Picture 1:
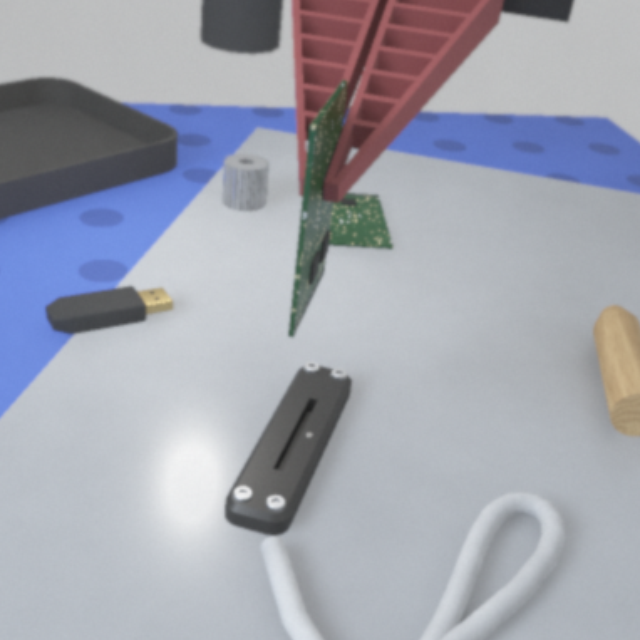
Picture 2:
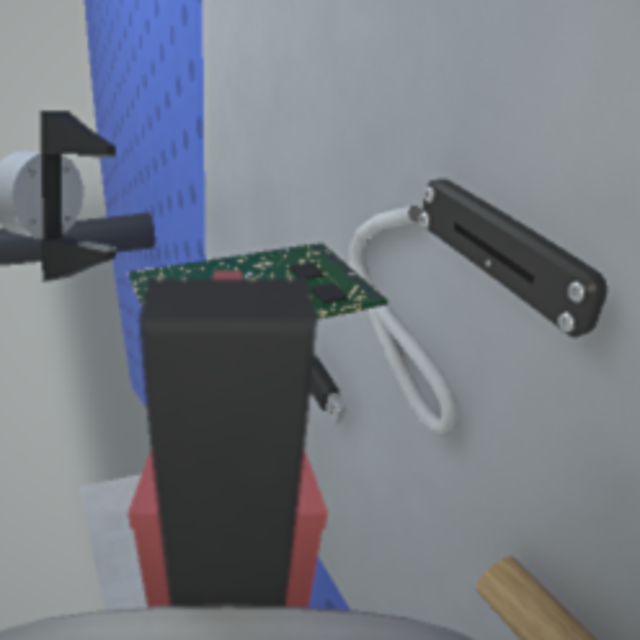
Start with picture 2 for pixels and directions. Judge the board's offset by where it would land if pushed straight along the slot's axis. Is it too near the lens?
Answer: No
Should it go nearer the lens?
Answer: Yes
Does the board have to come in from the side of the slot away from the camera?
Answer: Yes
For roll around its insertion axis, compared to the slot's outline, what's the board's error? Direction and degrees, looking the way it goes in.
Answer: Counterclockwise 3°
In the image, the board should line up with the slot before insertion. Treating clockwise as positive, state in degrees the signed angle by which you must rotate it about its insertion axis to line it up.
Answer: +3°
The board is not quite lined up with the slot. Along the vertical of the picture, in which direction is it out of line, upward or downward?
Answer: Upward
